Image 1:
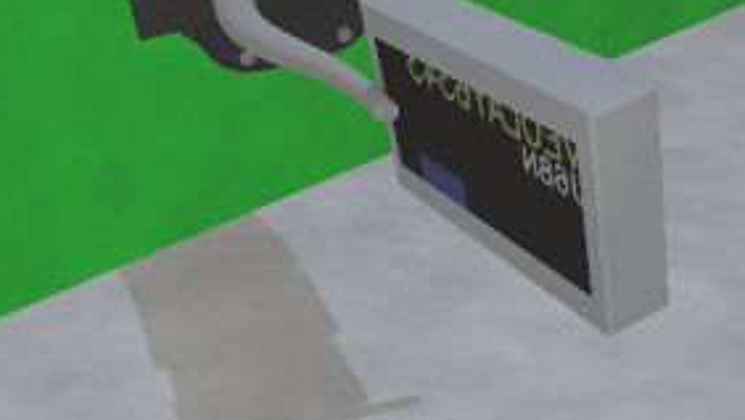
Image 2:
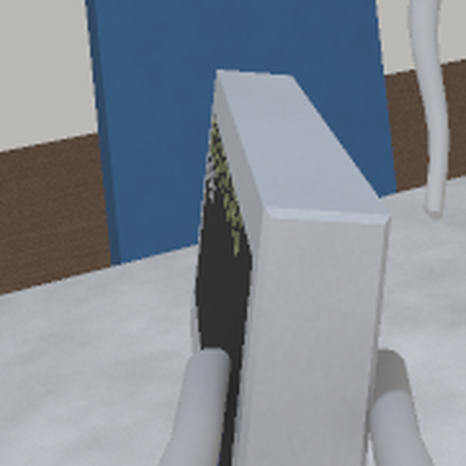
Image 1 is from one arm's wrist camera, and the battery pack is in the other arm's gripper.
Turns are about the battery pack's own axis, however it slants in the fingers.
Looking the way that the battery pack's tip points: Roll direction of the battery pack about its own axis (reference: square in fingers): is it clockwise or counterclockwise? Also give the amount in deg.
clockwise, 6°
